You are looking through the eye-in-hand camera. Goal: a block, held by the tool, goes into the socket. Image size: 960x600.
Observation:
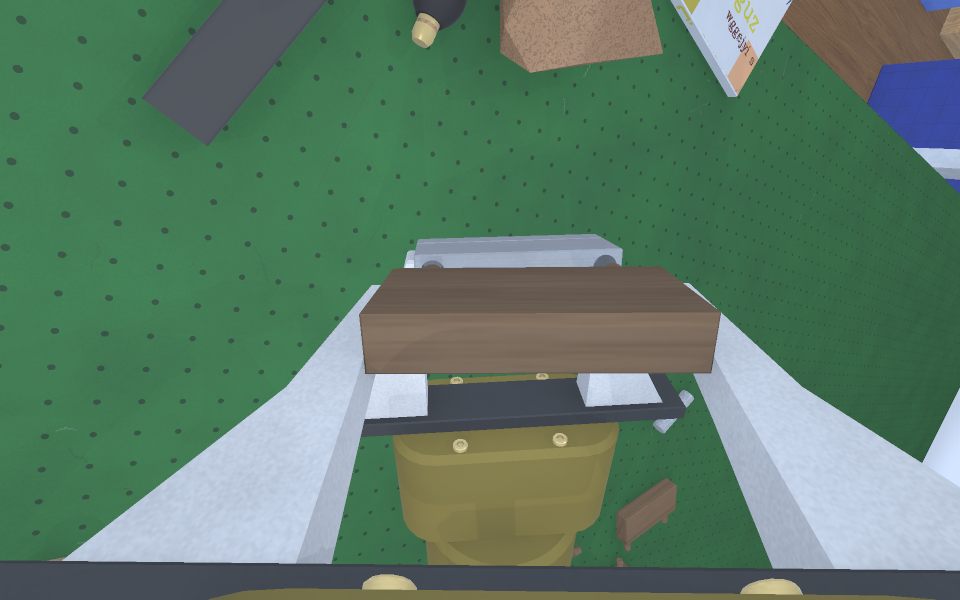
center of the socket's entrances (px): (519, 269)
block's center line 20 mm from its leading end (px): (527, 298)
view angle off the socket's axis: 17°
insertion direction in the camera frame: [-0.08, -0.31, 0.95]
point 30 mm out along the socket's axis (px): (543, 305)
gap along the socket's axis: 3.2 mm
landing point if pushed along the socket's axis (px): (519, 270)

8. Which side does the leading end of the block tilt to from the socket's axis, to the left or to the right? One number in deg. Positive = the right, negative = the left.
6

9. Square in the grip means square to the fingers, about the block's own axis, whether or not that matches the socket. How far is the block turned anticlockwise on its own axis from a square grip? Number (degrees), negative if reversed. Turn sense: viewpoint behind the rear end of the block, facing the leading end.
0

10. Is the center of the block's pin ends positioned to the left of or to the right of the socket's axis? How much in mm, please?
0.0 mm

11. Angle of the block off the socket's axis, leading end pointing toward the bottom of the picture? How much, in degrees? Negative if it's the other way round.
-1
